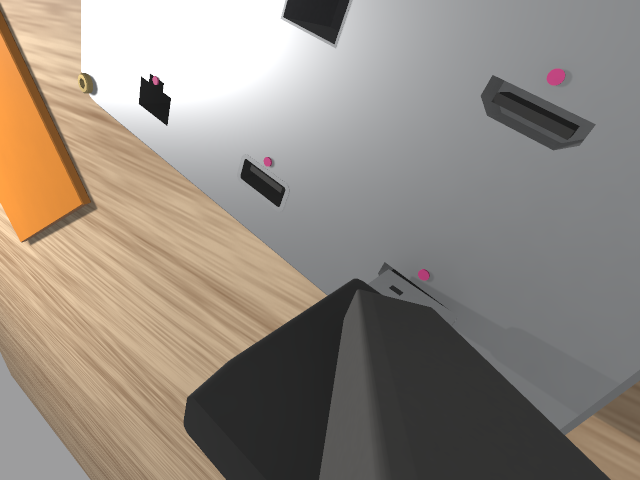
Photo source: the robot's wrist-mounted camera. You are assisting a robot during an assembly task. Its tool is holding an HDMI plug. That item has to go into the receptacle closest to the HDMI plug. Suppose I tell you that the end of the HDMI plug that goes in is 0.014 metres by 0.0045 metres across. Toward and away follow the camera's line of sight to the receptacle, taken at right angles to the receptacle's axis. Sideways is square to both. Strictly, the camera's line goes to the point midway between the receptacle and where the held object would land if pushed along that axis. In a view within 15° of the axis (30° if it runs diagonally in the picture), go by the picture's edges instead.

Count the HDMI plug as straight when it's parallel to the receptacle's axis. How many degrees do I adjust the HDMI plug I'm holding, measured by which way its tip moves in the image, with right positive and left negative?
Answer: -2°
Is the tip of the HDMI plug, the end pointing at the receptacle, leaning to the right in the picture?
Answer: Yes
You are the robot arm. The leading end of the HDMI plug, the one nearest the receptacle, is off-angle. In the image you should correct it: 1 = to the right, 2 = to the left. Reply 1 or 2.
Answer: 2
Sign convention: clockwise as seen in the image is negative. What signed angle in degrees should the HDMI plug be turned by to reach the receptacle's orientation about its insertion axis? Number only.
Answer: -4
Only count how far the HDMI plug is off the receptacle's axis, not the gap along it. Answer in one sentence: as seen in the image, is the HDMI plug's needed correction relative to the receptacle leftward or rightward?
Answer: Its needed correction is leftward.
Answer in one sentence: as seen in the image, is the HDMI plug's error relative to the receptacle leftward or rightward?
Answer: Its error is rightward.
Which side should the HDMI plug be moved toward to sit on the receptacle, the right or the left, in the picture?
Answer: left
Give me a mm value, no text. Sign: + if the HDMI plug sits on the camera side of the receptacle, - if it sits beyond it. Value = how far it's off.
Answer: 1.5
